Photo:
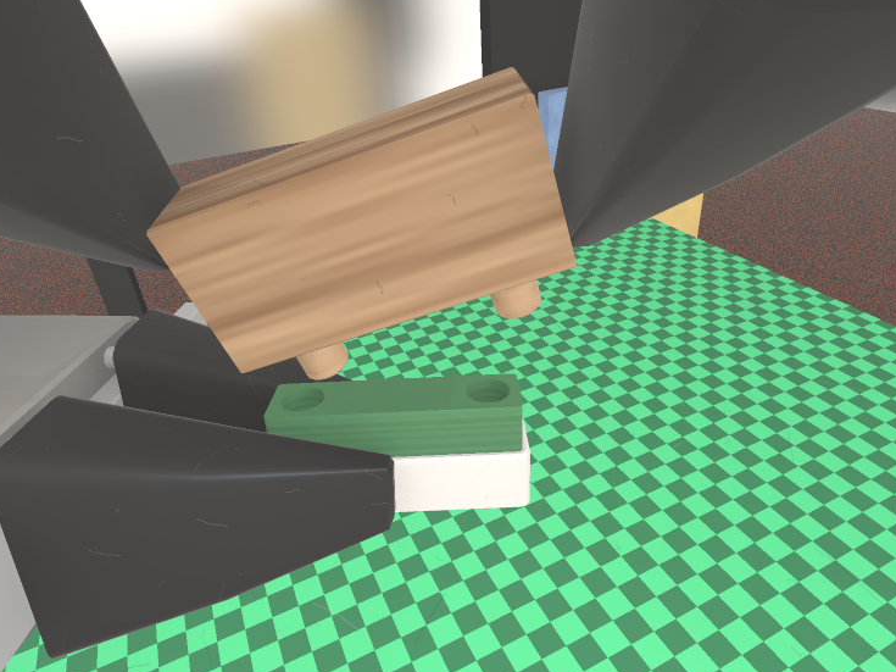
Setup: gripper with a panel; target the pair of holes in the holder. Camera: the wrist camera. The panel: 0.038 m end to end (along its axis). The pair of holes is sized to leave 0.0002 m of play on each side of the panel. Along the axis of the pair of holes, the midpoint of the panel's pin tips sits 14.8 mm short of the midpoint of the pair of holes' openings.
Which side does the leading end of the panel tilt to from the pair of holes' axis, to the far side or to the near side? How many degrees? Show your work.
If it were straight, the panel would be seen about 64° from end-on
It's seen about 56° from end-on
Its back end leans 64 - 56 = 8° to the near side, so its leading end points to the far side
So: Far side, 8°
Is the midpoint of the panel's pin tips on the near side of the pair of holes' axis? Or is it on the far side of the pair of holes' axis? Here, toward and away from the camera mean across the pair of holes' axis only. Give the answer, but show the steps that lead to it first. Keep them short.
Leading end at (422, 336), pair of holes at (394, 394)
Gap along the axis ≈ 14.8 mm
Pushed straight in, it lands at (427, 404)
Its miss has a component of 12.9 px to the near side
Scale that way ≈ 2.68 px/mm
Offset = 12.9 / 2.68 = 4.8 mm
So: Near side
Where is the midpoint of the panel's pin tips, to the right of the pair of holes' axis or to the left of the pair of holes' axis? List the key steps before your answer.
Leading end at (422, 336), pair of holes at (394, 394)
Gap along the axis ≈ 14.8 mm
Pushed straight in, it lands at (427, 404)
Its miss has a component of 31.4 px right
Scale that way ≈ 5.04 px/mm
Offset = 31.4 / 5.04 = 6.2 mm
So: Right
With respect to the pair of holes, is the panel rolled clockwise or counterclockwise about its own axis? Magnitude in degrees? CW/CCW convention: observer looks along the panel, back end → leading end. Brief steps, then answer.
Across its leading end, its midline runs from (308, 372) to (541, 299)
Matched to the pair of holes, that would run from (309, 370) to (541, 301)
So it's rolled about 2° counterclockwise
So: Counterclockwise, 2°
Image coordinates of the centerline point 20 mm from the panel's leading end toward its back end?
(381, 246)
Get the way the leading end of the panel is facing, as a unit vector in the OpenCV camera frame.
[0.32, 0.78, 0.54]
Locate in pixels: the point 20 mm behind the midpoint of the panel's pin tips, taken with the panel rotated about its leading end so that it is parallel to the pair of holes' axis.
(414, 233)
